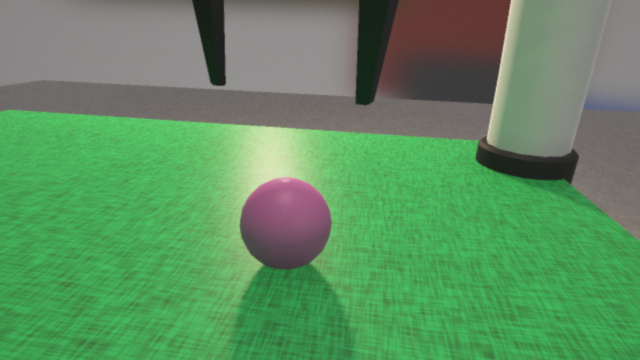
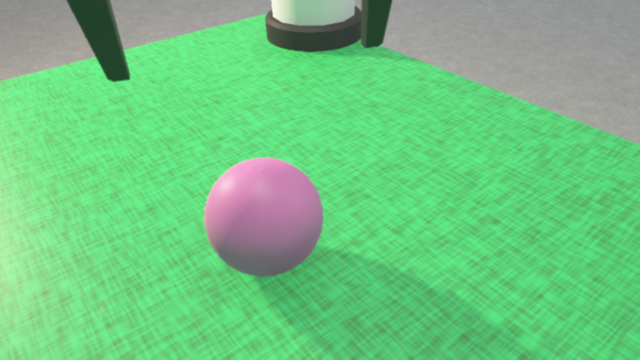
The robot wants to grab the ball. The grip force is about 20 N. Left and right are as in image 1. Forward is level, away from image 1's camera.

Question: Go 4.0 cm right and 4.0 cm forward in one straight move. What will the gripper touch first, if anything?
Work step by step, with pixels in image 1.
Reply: Path of the gripper's tip: [283, 93] to [361, 84]
Height above the table: 9.3 cm to 9.3 cm
Nothing is in the way.
Answer: Nothing
